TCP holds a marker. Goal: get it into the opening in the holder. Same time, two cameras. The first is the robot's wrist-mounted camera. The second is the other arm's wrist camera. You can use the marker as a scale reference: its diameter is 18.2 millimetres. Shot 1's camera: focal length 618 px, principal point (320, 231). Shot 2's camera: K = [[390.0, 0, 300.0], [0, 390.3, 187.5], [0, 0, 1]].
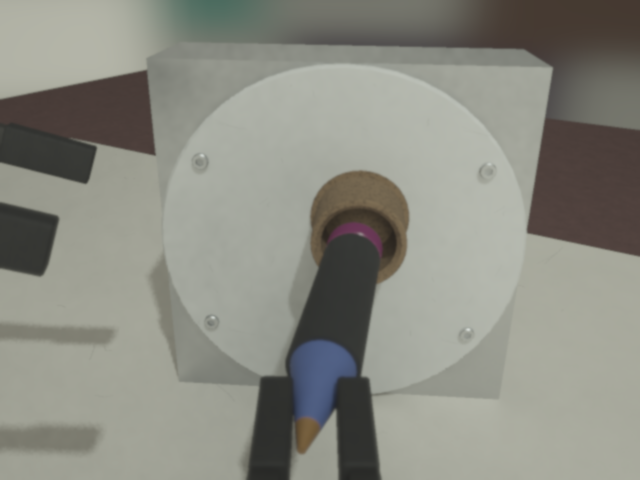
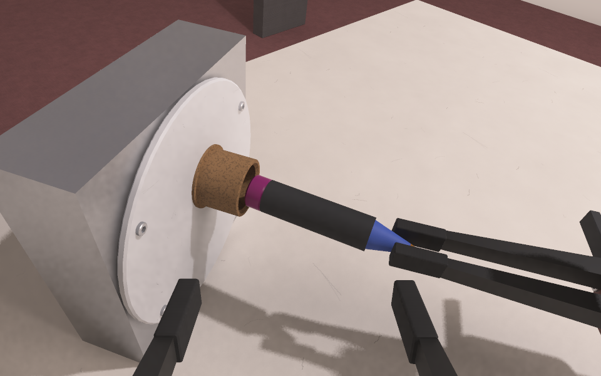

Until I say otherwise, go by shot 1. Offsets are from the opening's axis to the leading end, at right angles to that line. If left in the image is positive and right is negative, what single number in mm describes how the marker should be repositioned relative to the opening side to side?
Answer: -1 mm

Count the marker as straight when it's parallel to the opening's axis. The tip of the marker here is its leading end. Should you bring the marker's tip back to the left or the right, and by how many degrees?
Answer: The left, 5°
